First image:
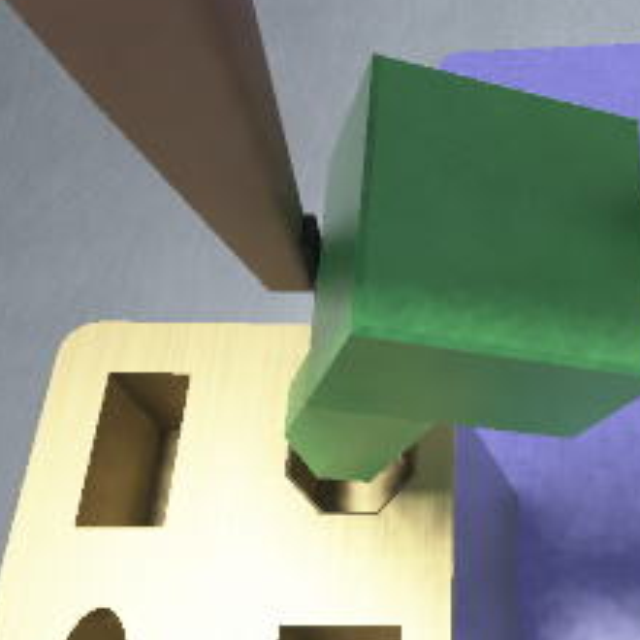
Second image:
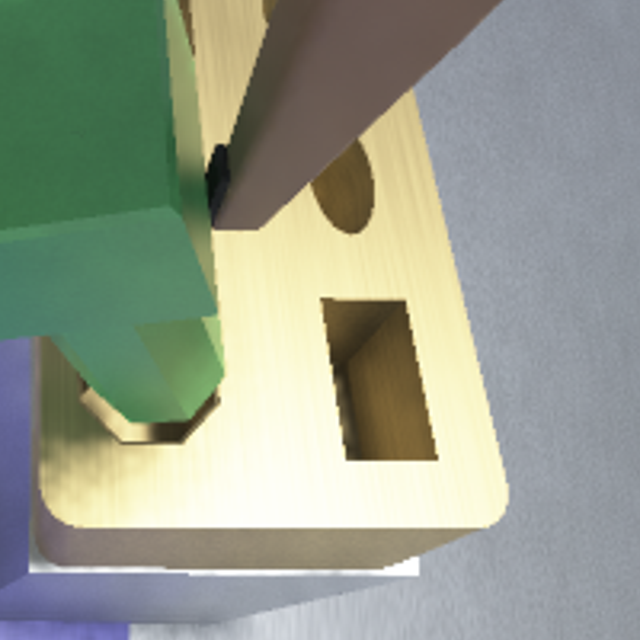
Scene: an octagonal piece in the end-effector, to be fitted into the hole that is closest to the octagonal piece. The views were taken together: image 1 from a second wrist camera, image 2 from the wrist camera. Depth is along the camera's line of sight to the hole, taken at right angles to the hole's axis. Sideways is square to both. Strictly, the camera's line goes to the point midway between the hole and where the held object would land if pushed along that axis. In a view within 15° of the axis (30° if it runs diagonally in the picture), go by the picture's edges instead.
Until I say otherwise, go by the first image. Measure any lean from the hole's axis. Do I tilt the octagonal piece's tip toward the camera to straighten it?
Yes.
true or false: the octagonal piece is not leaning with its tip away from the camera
false
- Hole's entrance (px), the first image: (353, 448)
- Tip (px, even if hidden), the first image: (347, 419)
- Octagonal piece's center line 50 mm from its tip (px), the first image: (412, 339)
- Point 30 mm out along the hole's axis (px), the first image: (340, 405)
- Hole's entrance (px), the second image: (147, 374)
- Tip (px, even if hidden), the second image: (157, 357)
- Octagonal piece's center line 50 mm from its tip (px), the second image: (97, 255)
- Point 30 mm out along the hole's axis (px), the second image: (166, 325)
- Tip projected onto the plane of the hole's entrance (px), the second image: (147, 381)
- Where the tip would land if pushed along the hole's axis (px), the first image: (353, 441)
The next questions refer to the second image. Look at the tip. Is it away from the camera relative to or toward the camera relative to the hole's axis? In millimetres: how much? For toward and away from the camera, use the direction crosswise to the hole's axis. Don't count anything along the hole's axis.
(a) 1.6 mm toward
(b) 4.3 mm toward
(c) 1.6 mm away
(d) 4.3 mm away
a
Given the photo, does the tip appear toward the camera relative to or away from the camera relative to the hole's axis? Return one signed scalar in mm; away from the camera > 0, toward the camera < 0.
-1.6
